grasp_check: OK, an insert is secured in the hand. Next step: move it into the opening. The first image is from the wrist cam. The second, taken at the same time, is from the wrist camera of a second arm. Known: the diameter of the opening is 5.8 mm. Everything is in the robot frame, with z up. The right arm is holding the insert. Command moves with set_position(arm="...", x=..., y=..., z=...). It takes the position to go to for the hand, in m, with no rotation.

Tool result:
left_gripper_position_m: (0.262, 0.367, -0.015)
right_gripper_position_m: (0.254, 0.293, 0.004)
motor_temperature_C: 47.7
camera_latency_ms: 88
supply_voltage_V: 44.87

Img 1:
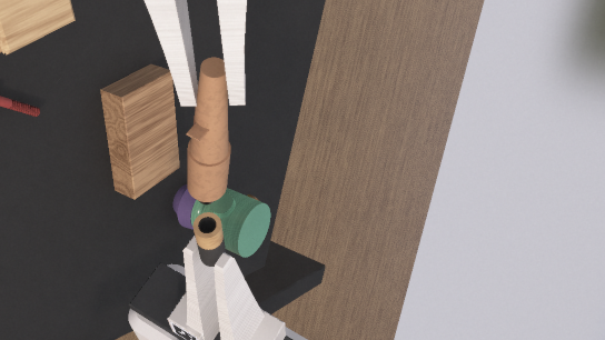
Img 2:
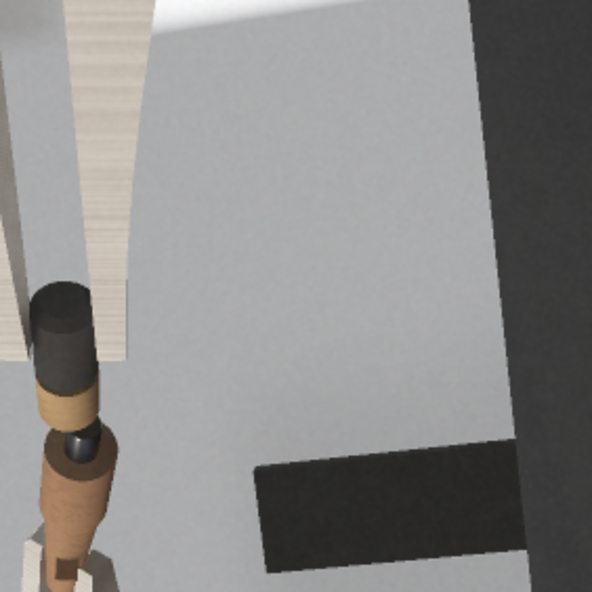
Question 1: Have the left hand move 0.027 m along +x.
set_position(arm="left", x=0.289, y=0.367, z=-0.015)
